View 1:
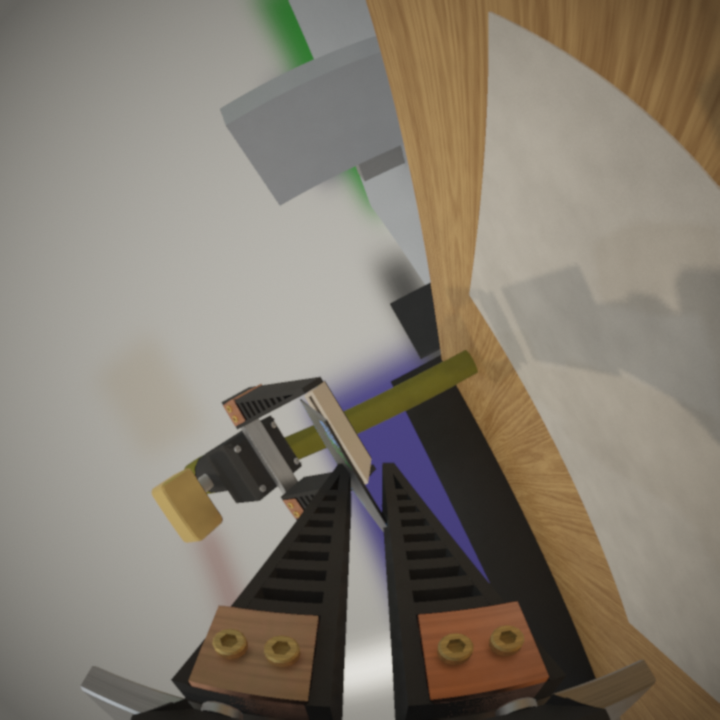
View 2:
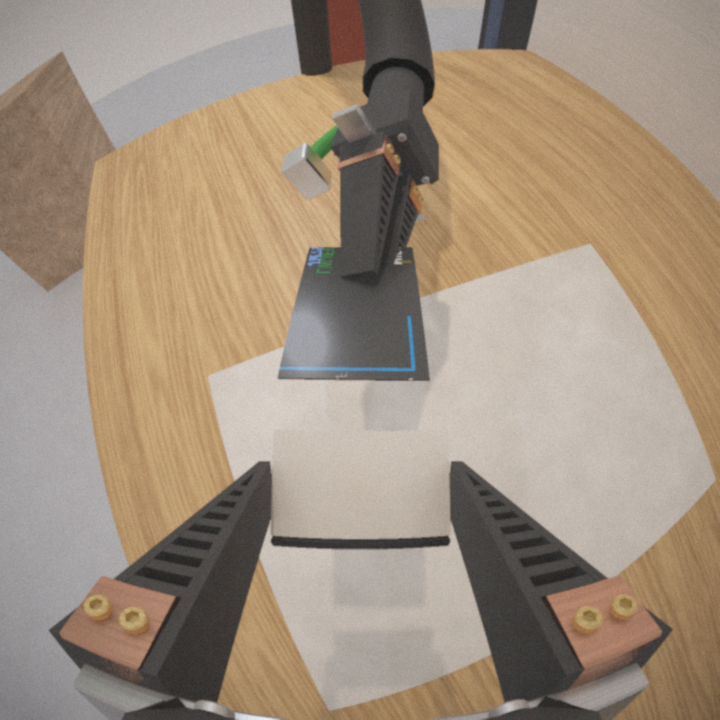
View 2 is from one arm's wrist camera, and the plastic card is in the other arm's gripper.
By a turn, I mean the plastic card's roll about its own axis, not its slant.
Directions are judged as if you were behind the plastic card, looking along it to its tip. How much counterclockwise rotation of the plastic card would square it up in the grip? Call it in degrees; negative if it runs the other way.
-28
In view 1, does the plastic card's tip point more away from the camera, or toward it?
Away
